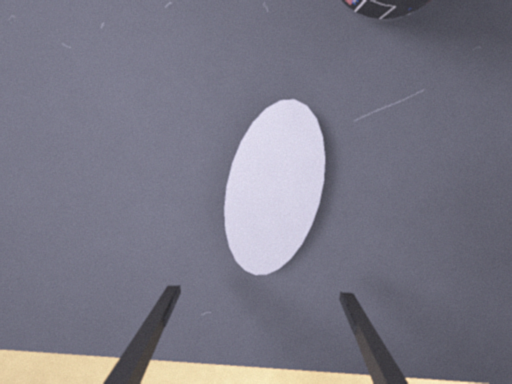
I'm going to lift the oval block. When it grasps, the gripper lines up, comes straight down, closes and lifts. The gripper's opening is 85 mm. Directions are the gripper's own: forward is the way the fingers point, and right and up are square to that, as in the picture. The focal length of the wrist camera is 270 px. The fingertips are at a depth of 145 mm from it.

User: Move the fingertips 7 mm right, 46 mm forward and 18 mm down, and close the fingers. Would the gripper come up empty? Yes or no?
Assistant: Yes

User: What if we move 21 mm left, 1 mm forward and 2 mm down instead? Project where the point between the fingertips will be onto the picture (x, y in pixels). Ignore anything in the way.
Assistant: (220, 291)

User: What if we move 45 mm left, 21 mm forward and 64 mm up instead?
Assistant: (182, 164)

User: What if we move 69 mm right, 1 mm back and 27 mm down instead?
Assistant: (382, 340)

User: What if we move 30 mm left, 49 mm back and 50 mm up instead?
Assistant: (166, 250)
